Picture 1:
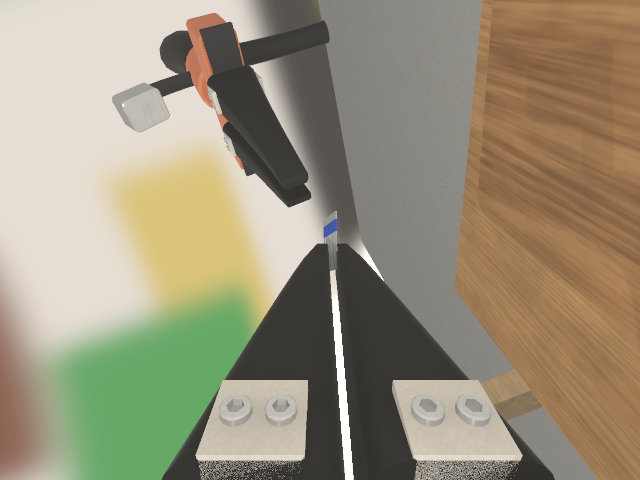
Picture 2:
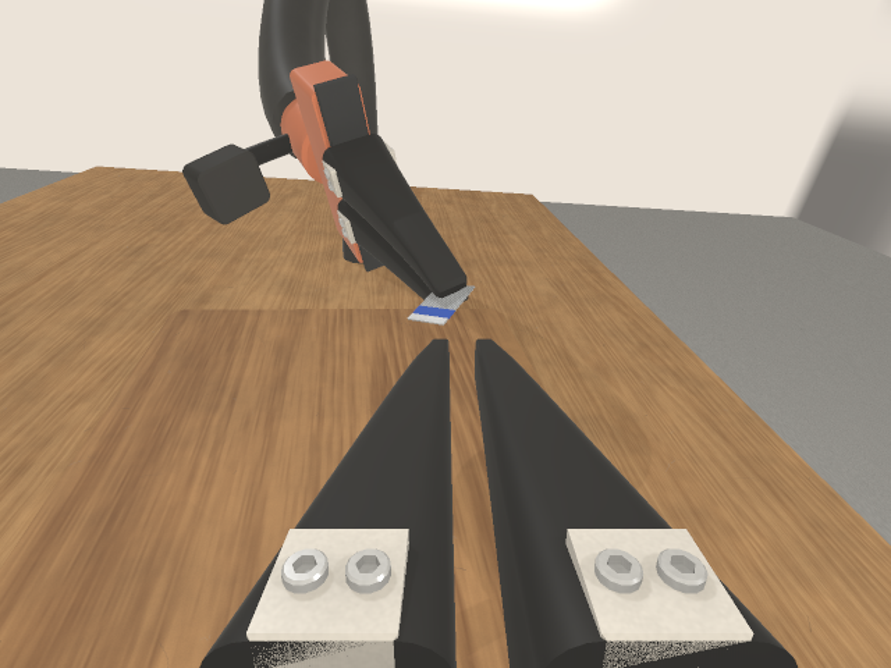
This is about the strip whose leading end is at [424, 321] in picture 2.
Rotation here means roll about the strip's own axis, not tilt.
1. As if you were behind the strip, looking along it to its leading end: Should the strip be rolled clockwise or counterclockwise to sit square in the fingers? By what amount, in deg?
counterclockwise, 15°
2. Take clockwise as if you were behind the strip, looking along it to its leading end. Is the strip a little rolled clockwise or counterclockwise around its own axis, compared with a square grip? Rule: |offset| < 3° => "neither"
clockwise
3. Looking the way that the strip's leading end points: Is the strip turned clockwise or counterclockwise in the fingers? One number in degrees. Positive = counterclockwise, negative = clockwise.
-15
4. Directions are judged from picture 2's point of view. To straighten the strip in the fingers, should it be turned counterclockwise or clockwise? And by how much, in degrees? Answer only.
clockwise, 15°
